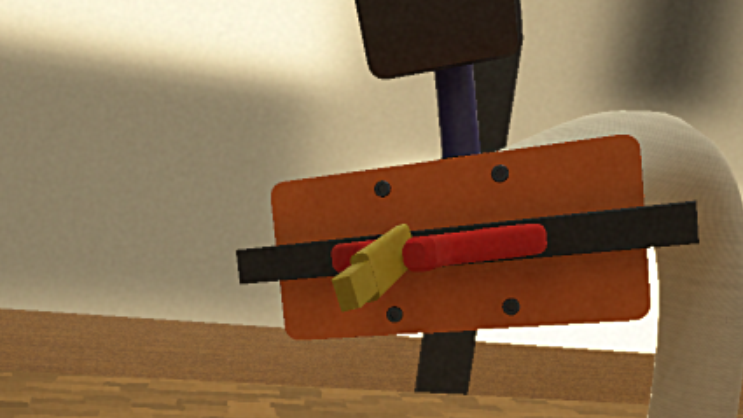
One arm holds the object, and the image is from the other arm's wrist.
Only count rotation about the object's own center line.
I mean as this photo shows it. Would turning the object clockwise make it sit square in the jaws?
Yes
